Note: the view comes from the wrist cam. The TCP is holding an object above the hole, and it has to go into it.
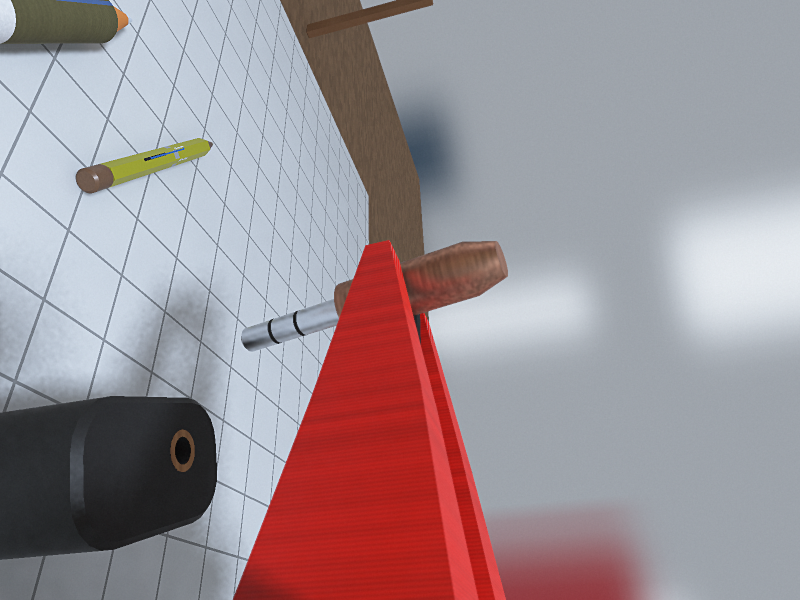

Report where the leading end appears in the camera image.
x=246, y=340

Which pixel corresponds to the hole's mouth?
x=182, y=450

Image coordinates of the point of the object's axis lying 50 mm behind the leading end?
x=424, y=283

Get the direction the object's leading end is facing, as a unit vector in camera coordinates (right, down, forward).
[-0.89, 0.28, 0.35]

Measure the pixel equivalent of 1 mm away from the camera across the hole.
2.3

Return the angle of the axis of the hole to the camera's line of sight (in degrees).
57 degrees

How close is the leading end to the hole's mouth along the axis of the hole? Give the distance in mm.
20.9 mm

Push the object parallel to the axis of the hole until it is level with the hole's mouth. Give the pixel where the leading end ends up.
x=174, y=352

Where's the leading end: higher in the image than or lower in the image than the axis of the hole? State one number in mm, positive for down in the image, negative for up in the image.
-25.4

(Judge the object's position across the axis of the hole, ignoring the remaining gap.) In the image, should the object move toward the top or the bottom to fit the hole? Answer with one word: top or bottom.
bottom

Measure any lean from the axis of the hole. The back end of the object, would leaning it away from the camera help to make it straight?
Yes

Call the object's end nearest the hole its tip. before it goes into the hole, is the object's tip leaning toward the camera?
no

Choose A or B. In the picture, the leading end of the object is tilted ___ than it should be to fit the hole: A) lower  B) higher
A

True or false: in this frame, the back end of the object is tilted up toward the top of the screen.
True
